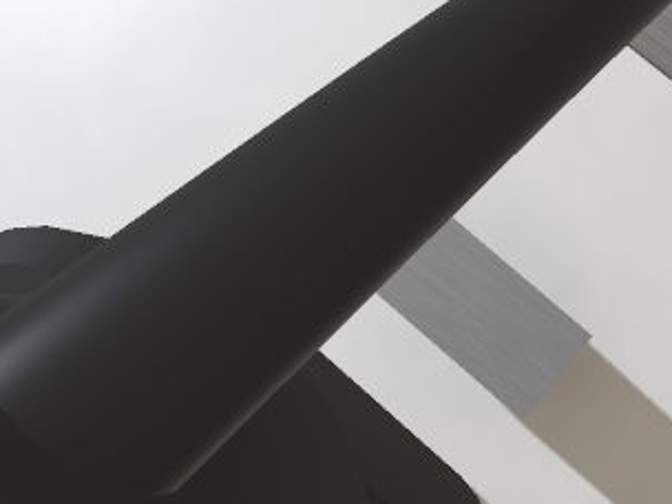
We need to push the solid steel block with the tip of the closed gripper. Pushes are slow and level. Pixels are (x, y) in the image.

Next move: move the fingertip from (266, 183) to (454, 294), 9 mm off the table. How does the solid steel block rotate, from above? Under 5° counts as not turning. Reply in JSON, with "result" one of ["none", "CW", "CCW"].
{"result": "none"}
